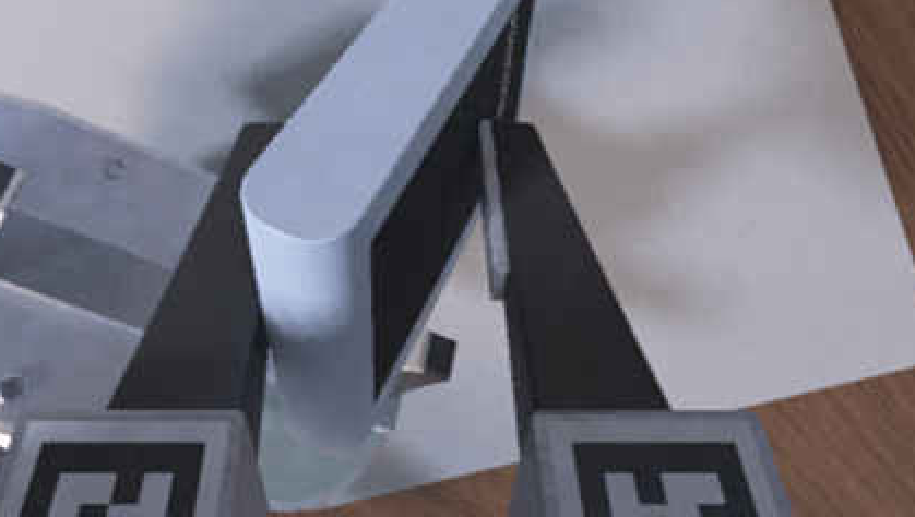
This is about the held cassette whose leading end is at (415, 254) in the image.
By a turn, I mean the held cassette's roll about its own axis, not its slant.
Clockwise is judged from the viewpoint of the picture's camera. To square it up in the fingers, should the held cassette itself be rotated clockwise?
No
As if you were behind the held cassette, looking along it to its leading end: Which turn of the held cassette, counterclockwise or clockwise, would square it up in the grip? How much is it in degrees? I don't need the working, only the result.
Counterclockwise, 28 degrees
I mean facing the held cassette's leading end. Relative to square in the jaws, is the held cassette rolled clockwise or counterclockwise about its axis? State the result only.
Counterclockwise
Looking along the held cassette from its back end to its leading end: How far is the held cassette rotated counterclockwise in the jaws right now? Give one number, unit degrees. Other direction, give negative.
-28
